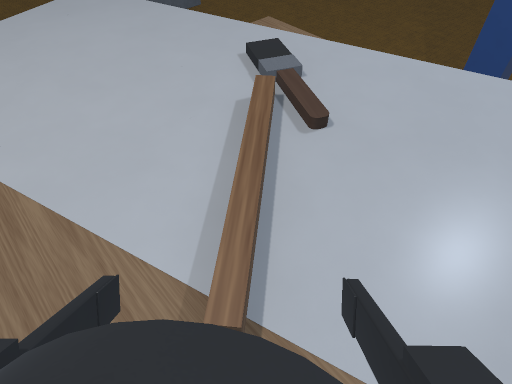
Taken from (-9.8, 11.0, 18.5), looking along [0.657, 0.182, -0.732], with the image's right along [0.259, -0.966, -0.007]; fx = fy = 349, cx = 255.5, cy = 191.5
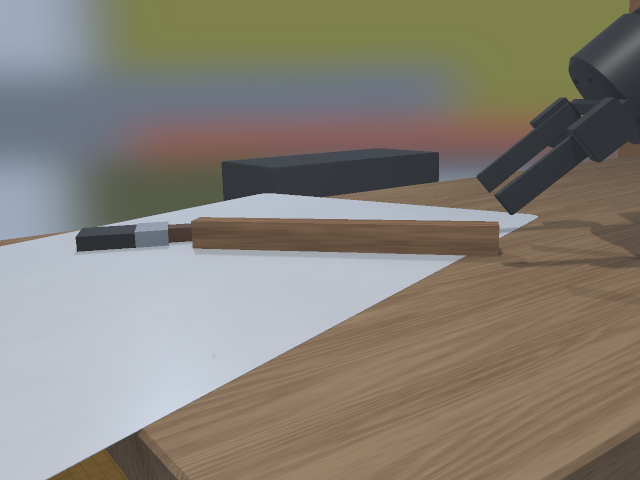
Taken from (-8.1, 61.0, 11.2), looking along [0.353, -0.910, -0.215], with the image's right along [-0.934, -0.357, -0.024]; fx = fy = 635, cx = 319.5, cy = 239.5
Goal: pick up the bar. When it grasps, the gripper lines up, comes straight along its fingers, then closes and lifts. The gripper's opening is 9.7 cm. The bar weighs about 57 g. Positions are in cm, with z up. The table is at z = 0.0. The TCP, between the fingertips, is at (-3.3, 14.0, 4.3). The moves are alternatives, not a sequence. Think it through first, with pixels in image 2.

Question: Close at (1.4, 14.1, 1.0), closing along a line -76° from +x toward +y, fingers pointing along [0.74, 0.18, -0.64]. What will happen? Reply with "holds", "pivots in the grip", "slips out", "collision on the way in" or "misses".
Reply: Open fingertips: (429, 249) and (424, 223)
Their height above the table: 1.0 cm
Way in: clear.
The fingers overlap it by 2.8 cm from their tips.
Width at the pads: 1.9 cm
Once gripped, the pads press on it head-on.
Weight: about 57 g
Center of mass: (339, 235)
The pads can hold that.
Answer: holds

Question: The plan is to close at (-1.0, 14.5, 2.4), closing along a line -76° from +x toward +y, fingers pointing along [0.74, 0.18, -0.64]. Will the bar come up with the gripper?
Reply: Open fingertips: (465, 233) and (453, 209)
Their height above the table: 2.4 cm
Way in: clear.
The fingers overlap it by 0.7 cm from their tips.
Width at the pads: 1.8 cm
Once gripped, the pads press on it about 5° from head-on.
Weight: about 57 g
Center of mass: (339, 235)
The pads can hold that.
Answer: Yes
